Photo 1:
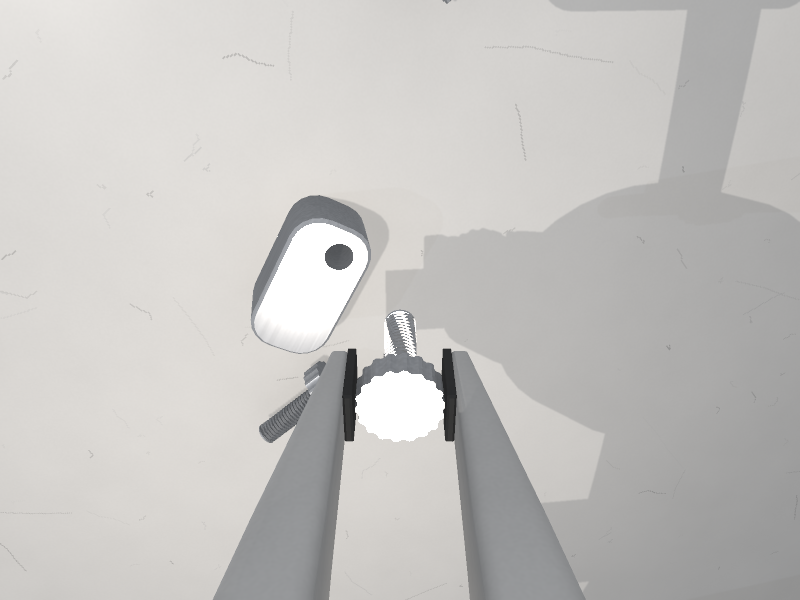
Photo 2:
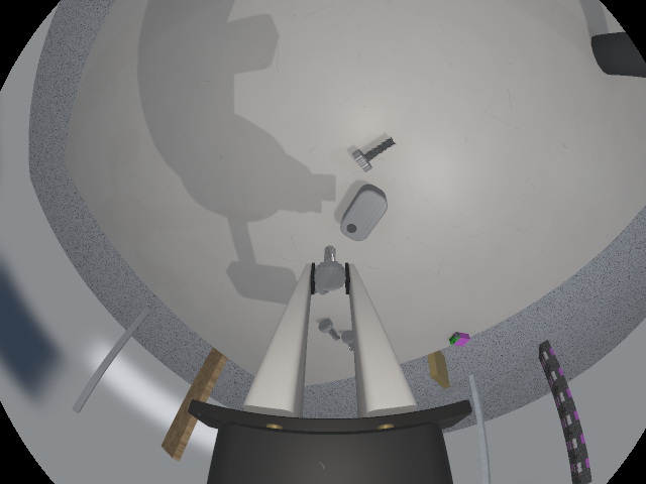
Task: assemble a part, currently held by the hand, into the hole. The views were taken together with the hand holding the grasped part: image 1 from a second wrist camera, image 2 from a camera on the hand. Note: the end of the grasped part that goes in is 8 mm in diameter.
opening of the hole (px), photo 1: (339, 257)
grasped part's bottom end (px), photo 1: (400, 322)
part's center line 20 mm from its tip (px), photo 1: (400, 369)
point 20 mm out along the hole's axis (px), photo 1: (344, 288)
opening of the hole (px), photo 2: (351, 228)
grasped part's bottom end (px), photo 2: (330, 249)
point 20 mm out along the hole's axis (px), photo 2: (349, 239)
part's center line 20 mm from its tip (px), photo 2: (329, 266)
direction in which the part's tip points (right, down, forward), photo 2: [0.00, -0.51, 0.86]
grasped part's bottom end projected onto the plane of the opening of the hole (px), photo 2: (337, 226)
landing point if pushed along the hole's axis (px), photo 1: (380, 256)
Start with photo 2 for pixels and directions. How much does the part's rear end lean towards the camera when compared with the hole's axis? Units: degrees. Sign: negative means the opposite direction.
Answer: 2
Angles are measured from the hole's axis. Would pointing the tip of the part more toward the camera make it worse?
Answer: No
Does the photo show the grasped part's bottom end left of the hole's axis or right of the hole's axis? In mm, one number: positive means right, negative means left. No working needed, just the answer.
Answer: -12.5
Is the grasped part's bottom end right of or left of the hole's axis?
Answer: left
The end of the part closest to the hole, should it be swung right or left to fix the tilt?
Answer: It should be swung right.
